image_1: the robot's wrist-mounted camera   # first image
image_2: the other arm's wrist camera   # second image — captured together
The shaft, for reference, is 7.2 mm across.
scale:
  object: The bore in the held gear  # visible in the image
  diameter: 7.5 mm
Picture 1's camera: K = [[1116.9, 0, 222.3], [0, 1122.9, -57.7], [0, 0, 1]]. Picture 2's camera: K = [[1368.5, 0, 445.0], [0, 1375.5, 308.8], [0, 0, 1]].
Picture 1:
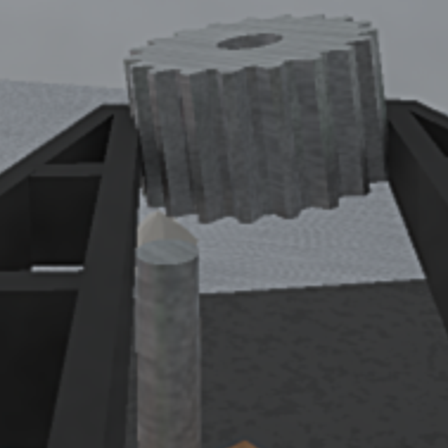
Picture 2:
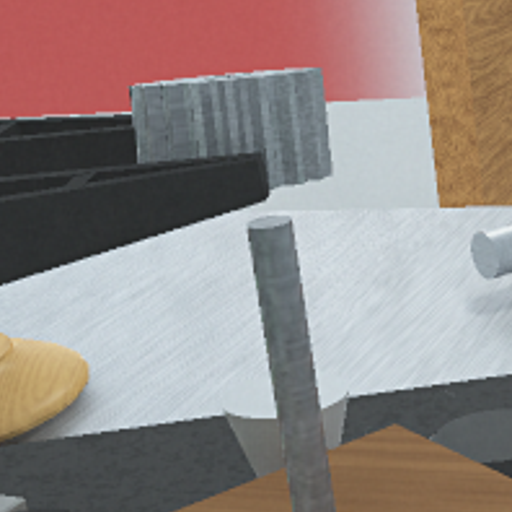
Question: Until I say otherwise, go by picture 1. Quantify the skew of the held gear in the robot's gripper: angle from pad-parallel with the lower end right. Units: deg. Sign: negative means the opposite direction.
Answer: 7
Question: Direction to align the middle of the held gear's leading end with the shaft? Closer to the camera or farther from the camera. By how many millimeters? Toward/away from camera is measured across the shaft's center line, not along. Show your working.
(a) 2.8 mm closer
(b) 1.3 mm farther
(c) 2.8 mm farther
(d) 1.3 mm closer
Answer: Picture 1: lower end at [266, 176], shaft at [167, 251]
Picture 2: lower end at [238, 182], shaft at [269, 221]
Let g be the gap along the axis, d the offset away from picture 1's camera, and s the offset to the right in picture 1
s ≈ 11.1 mm
In picture 1 it looks 7.7 mm out along the axis: 0.92 g + 0.39 d - 0.02 s = 7.7
In picture 2 it looks -3.5 mm across the axis (right is positive): 0.98 d - 0.2 s = -3.5
Solving: g = 9.2 mm, d = -1.3 mm
Answer: b
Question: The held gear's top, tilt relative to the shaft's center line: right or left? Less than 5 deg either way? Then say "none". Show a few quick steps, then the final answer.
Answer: Lower end at [266, 176]
10 mm back along its center line: [255, 88]
If it were straight, that would be at [266, 88]
The difference has a component of 10.9 px left
At about 9.08 px/mm, that's 10.9 / 9.08 = 1.2 mm
Its top leans asin(1.2 / 10) = 7° that way, so its lower end points right
Answer: Left
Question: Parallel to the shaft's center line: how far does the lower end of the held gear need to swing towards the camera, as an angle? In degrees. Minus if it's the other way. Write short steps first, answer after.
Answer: If it were straight, the held gear would be seen about 71° from end-on
It's seen about 72° from end-on
Its top leans 72 - 71 = 1° farther from the camera, so its lower end points closer to the camera
Answer: -1
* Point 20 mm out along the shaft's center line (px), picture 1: [165, 78]
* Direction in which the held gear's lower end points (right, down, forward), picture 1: [0.12, 0.99, 0.11]
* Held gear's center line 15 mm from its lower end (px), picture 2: [226, 79]
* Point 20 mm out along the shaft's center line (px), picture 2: [249, 94]
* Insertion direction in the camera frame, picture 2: [0.11, 0.94, 0.32]
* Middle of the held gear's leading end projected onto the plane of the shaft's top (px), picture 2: [248, 242]
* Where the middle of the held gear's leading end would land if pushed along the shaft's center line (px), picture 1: [266, 255]
